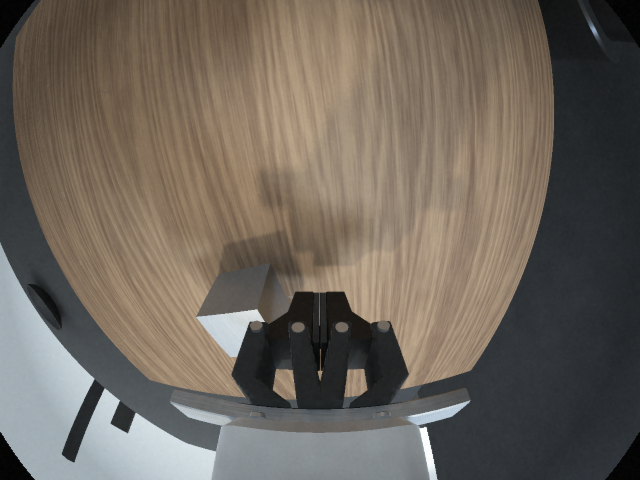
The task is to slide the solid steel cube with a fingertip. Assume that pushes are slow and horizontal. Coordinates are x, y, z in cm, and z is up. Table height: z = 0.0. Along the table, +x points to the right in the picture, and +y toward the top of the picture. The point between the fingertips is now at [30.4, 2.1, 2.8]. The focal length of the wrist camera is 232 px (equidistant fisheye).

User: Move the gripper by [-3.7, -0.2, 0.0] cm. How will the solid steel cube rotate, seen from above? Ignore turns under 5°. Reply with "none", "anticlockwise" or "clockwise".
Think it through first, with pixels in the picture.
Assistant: The push goes from [319, 309] to [243, 310].
In the picture, it goes mostly left.
The center of mass is at [248, 312]. Projected to the push's height, it's at [244, 326].
The push's line passes above the center of mass.
Pushing left, above the center of mass, turns it counterclockwise.
Answer: anticlockwise

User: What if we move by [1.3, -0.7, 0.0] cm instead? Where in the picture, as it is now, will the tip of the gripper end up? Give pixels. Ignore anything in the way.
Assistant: [346, 320]

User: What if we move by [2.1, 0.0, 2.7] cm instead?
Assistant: [375, 358]

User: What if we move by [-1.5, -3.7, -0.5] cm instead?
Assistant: [294, 345]

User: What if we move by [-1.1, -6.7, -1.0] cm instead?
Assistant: [304, 363]

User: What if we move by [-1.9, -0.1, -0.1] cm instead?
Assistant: [279, 308]

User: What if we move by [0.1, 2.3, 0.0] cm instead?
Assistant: [321, 269]

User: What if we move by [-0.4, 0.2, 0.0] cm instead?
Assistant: [311, 307]
